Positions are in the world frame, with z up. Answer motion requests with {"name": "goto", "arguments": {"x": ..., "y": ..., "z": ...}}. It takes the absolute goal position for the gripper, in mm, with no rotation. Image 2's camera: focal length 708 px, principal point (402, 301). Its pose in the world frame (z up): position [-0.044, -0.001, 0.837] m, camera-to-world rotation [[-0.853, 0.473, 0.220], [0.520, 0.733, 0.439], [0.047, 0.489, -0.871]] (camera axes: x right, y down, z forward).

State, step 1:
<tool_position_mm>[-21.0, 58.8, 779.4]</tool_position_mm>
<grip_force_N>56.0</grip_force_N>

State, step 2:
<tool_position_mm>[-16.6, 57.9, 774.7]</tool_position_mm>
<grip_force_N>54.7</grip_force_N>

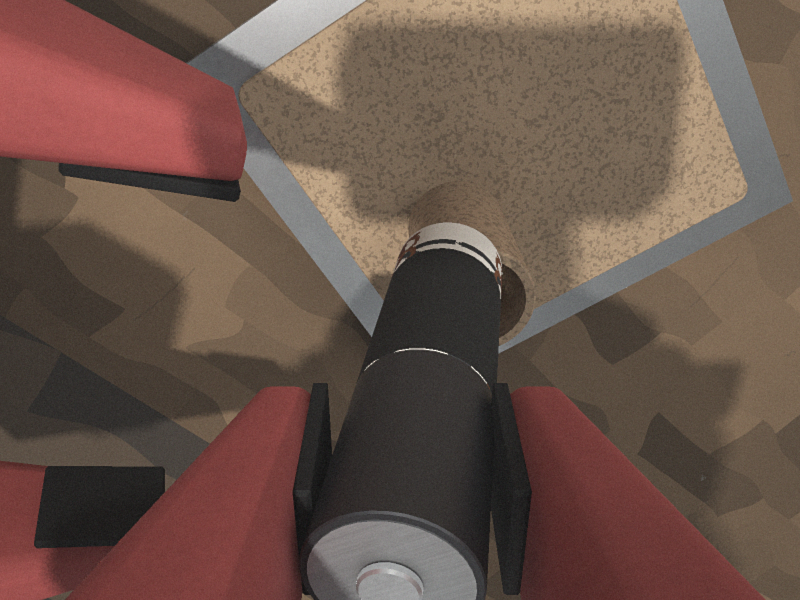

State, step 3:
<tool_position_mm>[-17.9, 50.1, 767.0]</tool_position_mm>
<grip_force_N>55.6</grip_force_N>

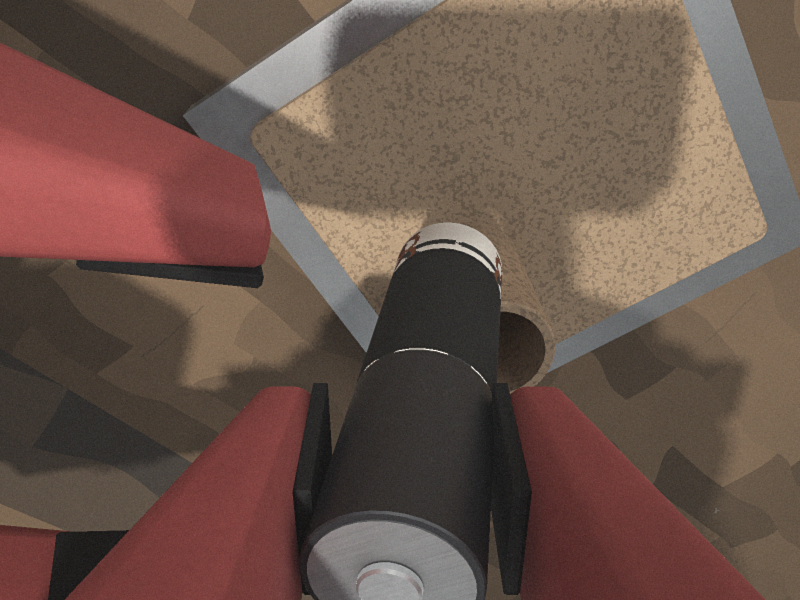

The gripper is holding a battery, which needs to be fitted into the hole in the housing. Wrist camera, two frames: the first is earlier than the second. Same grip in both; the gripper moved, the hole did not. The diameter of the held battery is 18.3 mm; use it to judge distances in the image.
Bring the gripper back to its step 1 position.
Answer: {"name": "goto", "arguments": {"x": -21.0, "y": 58.8, "z": 779.4}}
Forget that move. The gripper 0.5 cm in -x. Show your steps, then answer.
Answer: Now at [-17.9, 50.1, 767.0]
Move by [-5.0, 0.0, 0.0]
x: -17.9 - 5.0 = -22.9
y: 50.1 + 0.0 = 50.1
z: 767.0 + 0.0 = 767.0
Answer: {"name": "goto", "arguments": {"x": -22.9, "y": 50.1, "z": 767.0}}
